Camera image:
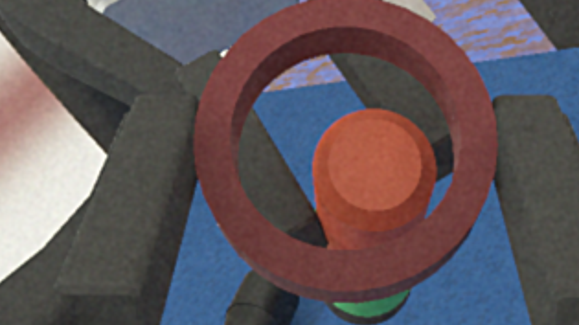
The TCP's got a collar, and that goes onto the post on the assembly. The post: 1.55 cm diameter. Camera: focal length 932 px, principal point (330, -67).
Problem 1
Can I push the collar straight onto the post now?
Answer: Yes. It's lined up and straight, so push it straight on.
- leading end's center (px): (345, 153)
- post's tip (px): (374, 163)
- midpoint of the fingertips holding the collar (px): (345, 129)
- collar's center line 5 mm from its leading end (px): (345, 140)
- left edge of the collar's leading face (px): (205, 145)
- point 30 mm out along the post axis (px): (383, 71)
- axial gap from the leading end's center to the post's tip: 2 mm
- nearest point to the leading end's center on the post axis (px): (375, 159)
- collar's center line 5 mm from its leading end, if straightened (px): (345, 140)
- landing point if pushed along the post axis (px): (345, 157)
